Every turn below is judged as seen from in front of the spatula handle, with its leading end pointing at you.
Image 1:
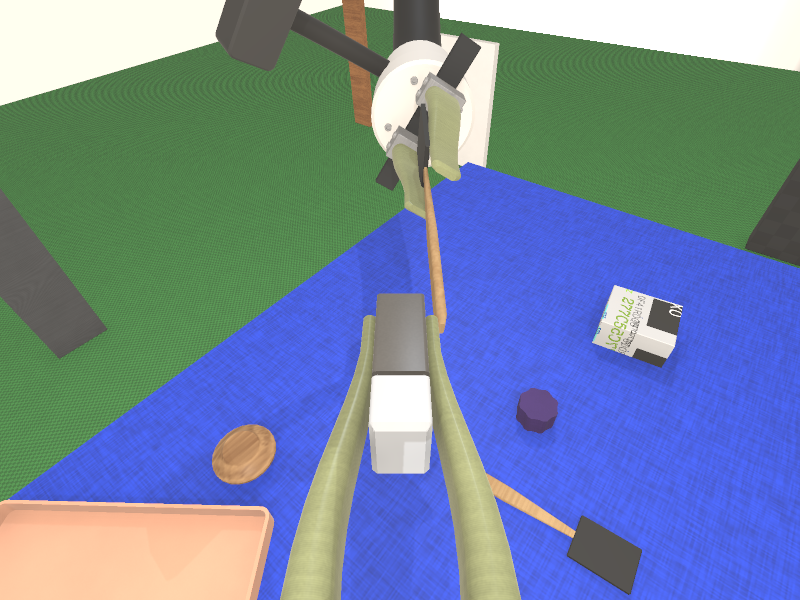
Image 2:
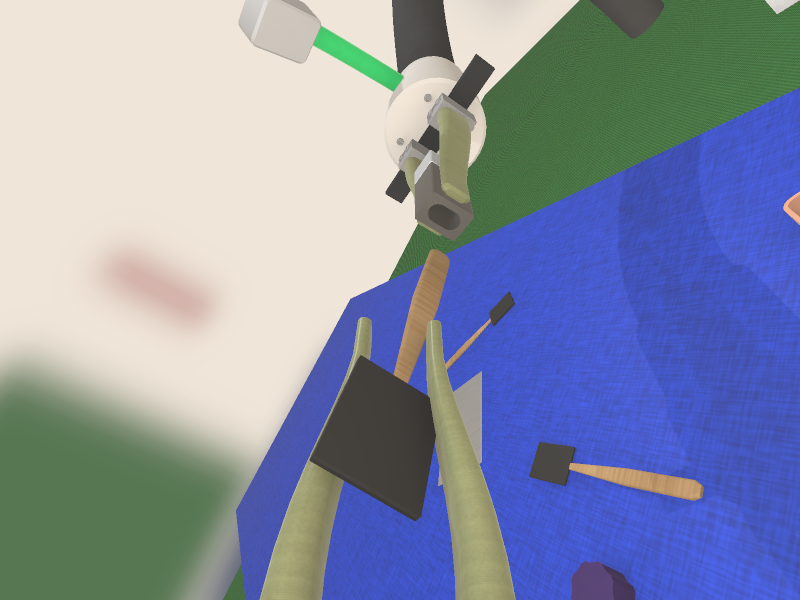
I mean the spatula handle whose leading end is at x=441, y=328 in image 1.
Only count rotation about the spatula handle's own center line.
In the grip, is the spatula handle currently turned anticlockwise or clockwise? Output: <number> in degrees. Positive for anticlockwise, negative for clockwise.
29
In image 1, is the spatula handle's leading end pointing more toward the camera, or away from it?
toward
